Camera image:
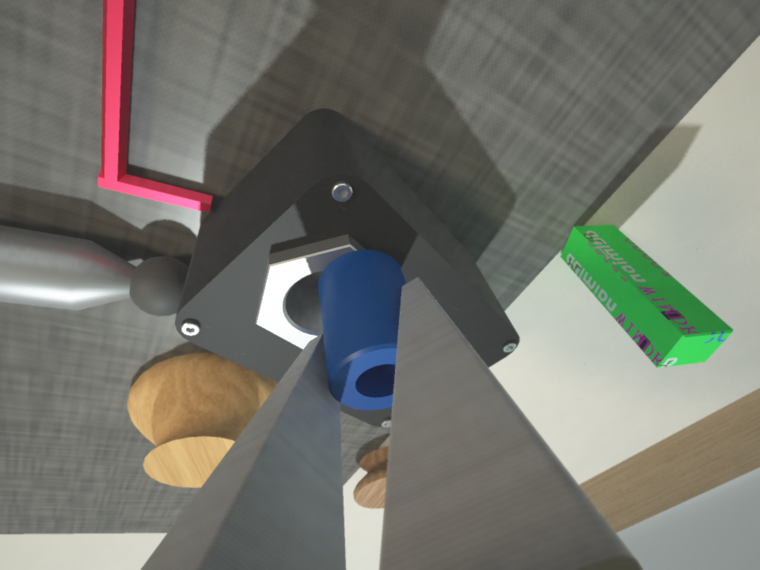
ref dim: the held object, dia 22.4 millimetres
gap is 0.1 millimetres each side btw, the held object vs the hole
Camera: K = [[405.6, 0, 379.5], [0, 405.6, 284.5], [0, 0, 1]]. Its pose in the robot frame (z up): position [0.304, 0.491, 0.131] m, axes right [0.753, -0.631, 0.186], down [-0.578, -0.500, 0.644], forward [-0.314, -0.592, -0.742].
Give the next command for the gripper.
Shift the held object 9.6 mm to the left and 5.6 mm away from the viewer. Then push it straight in.

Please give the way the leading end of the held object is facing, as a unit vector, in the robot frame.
[0.02, 0.01, -1.00]

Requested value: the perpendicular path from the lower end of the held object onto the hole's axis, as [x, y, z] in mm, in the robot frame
[-11.1, 1.0, 0.0]

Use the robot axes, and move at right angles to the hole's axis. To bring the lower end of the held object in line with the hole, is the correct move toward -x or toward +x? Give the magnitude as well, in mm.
-x, 11.1 mm

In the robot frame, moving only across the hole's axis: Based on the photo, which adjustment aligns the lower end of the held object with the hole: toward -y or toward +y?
+y

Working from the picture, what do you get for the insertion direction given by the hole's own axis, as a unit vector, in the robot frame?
[0.00, 0.00, -1.00]
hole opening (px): (328, 305)
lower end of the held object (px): (361, 284)
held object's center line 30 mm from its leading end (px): (382, 378)
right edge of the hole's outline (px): (369, 297)
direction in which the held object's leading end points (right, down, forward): [-0.18, -0.66, 0.73]
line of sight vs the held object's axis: 42 degrees
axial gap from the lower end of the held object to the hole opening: 0.3 mm
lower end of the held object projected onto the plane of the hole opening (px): (361, 283)
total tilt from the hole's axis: 1 degree
